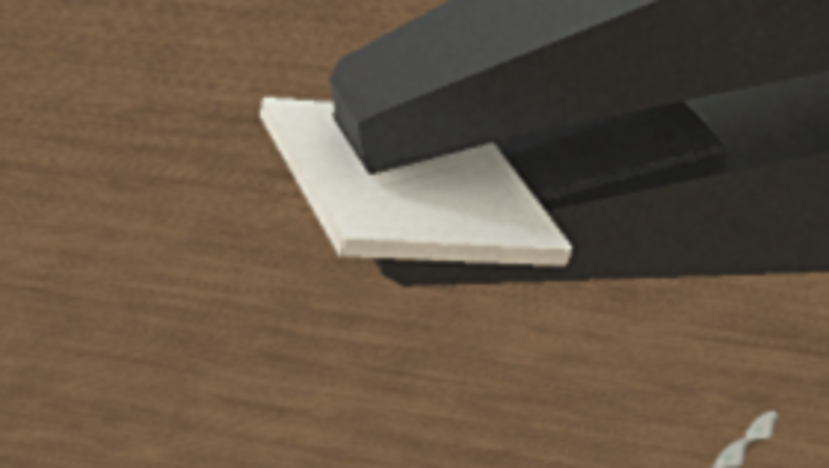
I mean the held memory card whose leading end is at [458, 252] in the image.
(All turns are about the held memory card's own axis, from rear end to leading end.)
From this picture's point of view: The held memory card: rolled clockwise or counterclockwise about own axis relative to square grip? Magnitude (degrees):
Clockwise, 19.4°
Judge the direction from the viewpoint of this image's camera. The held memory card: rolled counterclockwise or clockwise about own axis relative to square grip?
Clockwise
